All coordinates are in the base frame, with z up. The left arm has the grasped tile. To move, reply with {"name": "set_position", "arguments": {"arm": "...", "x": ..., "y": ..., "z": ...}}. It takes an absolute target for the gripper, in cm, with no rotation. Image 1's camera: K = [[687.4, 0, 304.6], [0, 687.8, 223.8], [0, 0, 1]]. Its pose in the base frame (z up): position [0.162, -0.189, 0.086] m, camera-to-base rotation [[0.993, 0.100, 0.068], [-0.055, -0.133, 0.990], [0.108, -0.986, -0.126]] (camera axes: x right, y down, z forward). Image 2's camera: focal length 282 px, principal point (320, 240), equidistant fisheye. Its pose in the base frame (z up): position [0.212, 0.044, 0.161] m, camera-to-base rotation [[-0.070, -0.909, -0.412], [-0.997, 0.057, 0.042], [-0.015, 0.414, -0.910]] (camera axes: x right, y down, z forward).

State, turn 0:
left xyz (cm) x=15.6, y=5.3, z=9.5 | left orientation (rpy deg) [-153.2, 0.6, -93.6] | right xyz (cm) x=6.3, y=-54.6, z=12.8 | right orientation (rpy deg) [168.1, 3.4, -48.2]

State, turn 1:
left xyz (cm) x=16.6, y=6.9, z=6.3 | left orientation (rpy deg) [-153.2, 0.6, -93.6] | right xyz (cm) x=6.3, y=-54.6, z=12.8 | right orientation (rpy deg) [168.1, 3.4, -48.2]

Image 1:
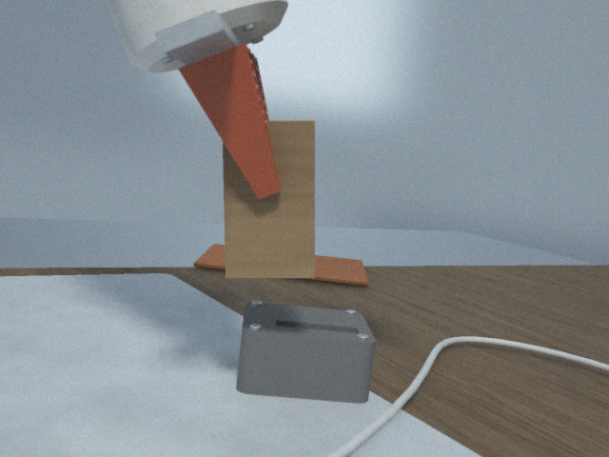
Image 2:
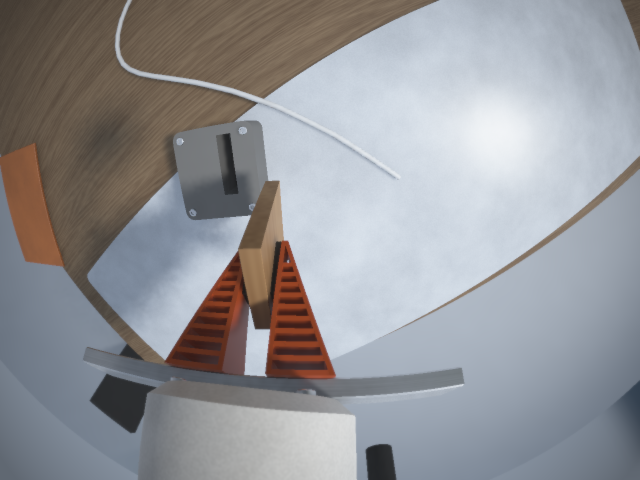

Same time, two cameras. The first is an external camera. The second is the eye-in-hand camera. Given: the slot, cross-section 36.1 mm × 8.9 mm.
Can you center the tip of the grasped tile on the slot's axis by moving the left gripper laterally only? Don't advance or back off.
{"name": "set_position", "arguments": {"arm": "left", "x": 18.9, "y": 10.0, "z": 6.3}}
